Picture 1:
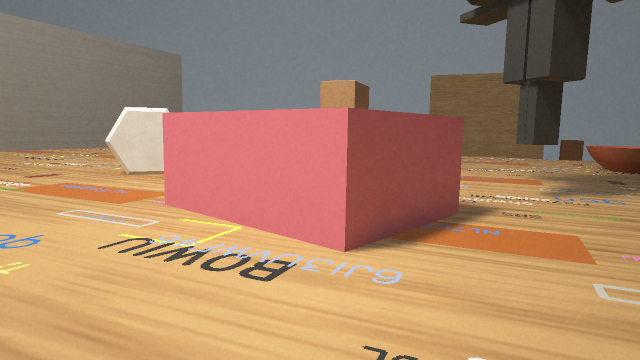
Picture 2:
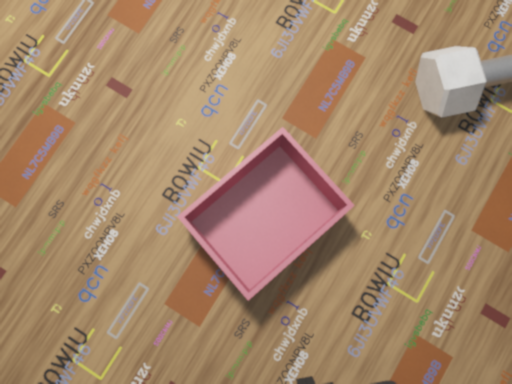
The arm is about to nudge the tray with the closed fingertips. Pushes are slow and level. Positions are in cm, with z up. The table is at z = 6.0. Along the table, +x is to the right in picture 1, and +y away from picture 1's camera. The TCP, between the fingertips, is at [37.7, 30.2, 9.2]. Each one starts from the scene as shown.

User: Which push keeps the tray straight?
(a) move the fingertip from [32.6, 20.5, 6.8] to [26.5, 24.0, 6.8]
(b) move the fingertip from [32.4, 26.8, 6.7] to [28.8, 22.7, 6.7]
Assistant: (a)
